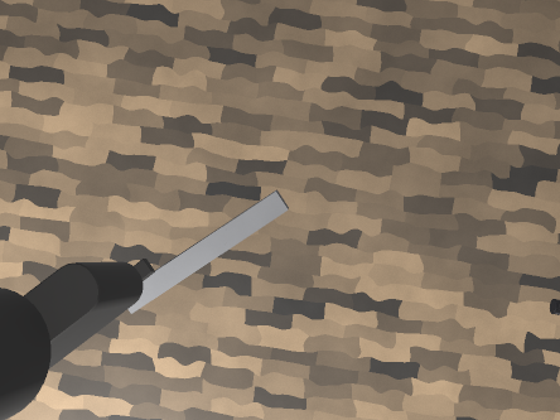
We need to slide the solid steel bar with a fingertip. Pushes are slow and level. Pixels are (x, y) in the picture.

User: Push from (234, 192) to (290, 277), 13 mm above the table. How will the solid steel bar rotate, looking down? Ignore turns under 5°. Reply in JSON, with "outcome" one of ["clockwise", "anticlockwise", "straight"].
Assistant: {"outcome": "clockwise"}
